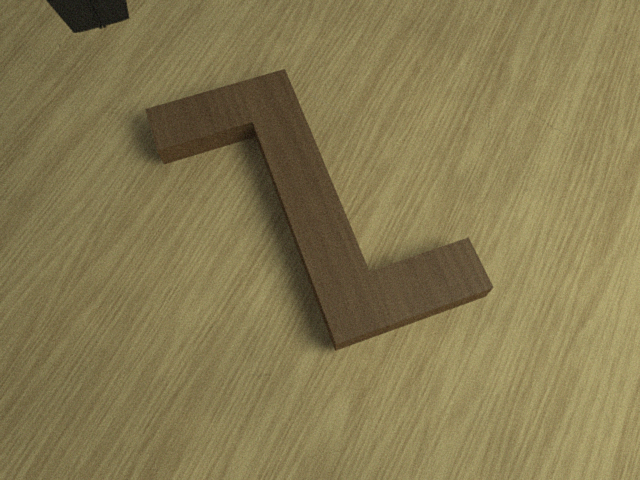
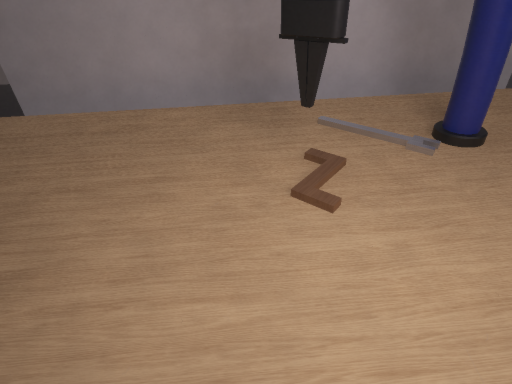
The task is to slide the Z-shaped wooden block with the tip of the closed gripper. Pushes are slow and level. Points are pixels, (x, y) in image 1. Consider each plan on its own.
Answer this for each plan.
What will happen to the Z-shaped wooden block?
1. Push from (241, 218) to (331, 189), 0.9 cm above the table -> It slides along with almost no turn.
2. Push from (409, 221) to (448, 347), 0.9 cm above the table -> It slides, and turns clockwise by about 15° (seen from above).
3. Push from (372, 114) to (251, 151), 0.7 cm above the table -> It slides, and turns counterclockwise by about 25° (seen from above).
